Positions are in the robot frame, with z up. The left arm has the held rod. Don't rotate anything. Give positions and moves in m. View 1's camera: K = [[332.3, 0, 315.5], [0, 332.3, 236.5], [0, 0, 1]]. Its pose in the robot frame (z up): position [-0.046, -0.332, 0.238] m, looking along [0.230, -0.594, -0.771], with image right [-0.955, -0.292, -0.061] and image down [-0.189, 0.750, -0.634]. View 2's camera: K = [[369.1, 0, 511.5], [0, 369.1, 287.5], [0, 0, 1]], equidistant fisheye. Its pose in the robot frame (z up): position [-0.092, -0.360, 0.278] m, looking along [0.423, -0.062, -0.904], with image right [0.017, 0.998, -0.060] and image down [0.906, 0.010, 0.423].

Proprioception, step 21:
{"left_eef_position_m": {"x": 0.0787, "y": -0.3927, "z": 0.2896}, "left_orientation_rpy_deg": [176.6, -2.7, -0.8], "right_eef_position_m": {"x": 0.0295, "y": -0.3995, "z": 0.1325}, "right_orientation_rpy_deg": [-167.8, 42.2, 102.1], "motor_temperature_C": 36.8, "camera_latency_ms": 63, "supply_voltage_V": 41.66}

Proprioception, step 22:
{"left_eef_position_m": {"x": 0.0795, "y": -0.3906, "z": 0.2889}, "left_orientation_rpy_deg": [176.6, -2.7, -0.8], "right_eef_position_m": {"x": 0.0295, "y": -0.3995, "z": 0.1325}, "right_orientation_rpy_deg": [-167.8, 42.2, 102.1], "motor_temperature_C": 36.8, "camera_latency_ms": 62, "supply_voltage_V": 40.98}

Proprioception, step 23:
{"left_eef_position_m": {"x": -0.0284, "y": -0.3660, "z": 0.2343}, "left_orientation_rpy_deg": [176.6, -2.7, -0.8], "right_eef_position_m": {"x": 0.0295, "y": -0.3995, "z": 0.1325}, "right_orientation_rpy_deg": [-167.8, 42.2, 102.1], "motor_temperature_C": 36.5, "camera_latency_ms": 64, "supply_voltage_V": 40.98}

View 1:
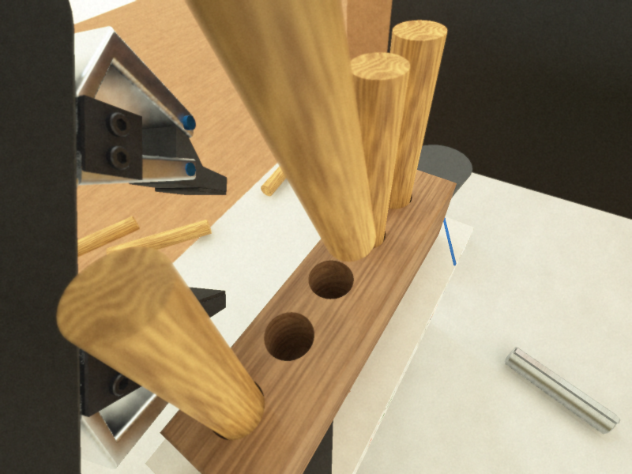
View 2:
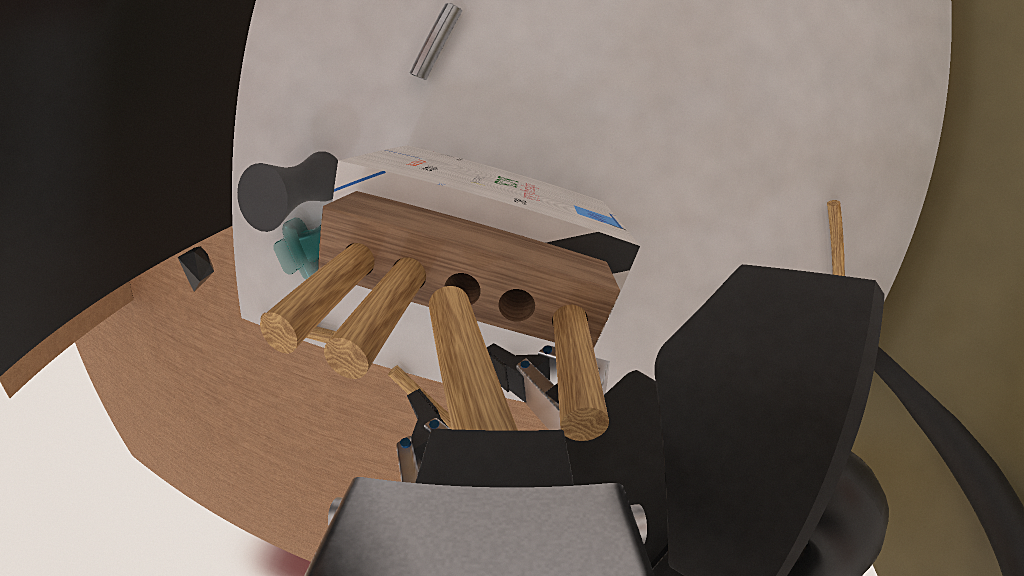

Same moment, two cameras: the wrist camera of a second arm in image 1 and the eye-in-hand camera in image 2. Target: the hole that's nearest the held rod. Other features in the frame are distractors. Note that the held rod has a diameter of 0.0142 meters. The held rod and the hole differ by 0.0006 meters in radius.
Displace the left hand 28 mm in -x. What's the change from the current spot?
{"x": -0.0280, "y": 0.0000, "z": 0.0000}
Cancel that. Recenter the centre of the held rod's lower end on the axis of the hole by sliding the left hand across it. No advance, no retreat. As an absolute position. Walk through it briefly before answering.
Now at {"x": -0.0284, "y": -0.3660, "z": 0.2343}
Move by {"x": 0.0061, "y": -0.0002, "z": 0.0000}
x: -0.0284 + 0.0061 = -0.0223
y: -0.3660 - 0.0002 = -0.3662
z: 0.2343 + 0.0000 = 0.2343
=> {"x": -0.0223, "y": -0.3662, "z": 0.2343}
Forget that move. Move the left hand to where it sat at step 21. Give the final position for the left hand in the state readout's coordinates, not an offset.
{"x": 0.0787, "y": -0.3927, "z": 0.2896}
